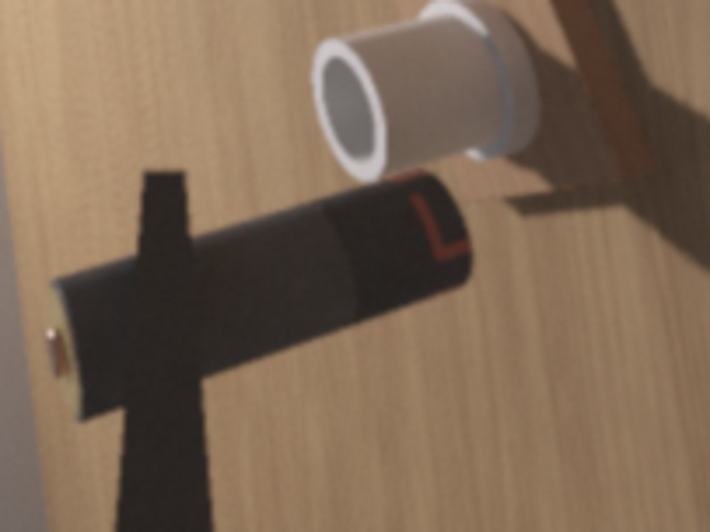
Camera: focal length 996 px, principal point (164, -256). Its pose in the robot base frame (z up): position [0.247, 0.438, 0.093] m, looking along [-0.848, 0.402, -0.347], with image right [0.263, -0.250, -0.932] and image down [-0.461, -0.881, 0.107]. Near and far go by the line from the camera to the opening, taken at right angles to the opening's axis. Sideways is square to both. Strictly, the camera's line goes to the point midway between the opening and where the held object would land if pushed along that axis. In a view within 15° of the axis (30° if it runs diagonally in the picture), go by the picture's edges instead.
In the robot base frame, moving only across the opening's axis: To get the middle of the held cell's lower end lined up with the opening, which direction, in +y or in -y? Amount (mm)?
17 mm +y
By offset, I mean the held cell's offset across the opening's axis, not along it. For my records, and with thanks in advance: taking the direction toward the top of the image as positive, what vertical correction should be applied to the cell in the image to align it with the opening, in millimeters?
+17 mm
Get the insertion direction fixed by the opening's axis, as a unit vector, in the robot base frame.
[0.00, 0.00, -1.00]
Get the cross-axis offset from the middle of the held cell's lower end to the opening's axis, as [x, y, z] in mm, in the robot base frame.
[-17.6, 16.9, 0.0]
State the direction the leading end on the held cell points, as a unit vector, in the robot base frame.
[0.00, 0.00, -1.00]
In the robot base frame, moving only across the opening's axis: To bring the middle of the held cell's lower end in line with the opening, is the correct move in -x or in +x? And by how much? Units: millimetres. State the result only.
18 mm -x
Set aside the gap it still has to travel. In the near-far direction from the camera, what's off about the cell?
It's too near the camera.
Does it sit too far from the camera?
No.
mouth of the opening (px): (347, 109)
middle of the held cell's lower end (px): (439, 226)
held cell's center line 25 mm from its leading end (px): (264, 283)
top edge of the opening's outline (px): (330, 56)
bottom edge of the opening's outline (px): (365, 163)
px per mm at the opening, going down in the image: 7.2
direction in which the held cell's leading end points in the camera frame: [0.93, -0.11, 0.35]
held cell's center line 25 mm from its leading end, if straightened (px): (264, 283)
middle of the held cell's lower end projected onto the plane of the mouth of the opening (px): (447, 223)
